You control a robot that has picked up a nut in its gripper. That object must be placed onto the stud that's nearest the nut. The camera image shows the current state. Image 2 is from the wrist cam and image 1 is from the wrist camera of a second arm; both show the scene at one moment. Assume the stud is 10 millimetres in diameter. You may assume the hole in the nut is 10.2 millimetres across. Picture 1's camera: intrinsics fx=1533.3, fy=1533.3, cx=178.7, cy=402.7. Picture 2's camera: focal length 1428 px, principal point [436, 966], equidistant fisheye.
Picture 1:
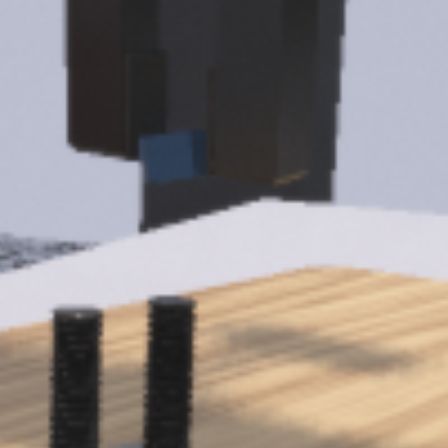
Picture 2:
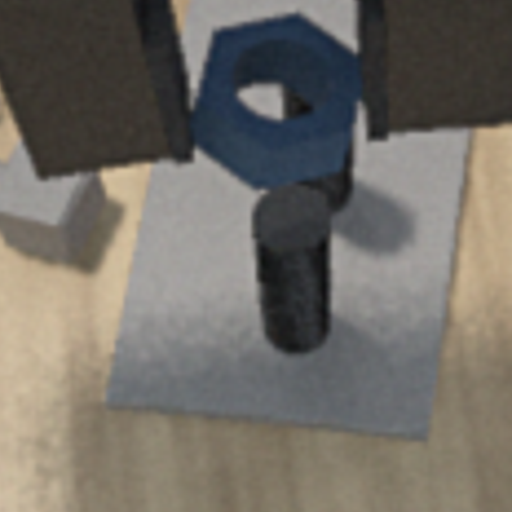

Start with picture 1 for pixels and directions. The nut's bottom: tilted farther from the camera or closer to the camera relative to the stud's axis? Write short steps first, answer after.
If it were straight, the nut would be seen about 84° from end-on
It's seen about 89° from end-on
Its back end leans 89 - 84 = 5° farther from the camera, so its bottom points closer to the camera
So: closer
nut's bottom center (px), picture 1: [187, 178]
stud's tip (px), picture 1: [172, 300]
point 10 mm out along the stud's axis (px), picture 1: [174, 248]
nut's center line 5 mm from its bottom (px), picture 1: [183, 151]
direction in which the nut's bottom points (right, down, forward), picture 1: [0.12, 0.98, 0.16]
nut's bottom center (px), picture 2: [270, 123]
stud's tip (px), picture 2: [291, 215]
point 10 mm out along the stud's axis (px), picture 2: [289, 176]
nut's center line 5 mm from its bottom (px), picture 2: [277, 97]
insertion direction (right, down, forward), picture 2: [-0.07, -0.04, 1.00]
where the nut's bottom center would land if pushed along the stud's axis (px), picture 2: [277, 222]
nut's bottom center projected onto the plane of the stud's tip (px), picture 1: [181, 301]
